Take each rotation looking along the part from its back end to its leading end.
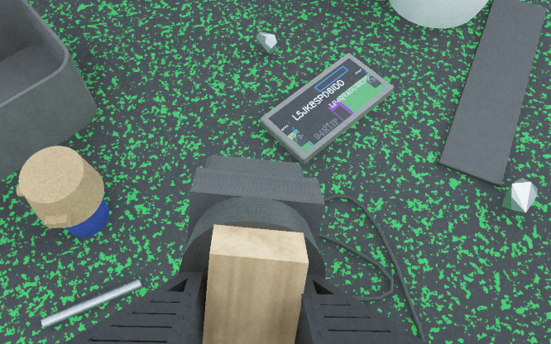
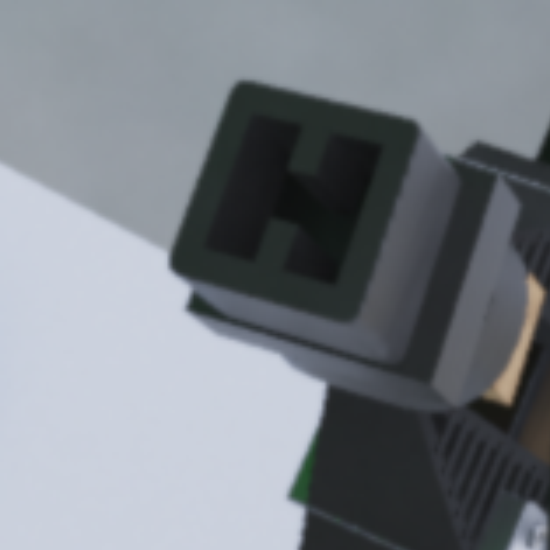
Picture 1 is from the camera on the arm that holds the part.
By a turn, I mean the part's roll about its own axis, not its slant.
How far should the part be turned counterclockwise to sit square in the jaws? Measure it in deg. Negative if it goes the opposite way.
+5
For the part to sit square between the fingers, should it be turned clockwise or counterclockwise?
counterclockwise
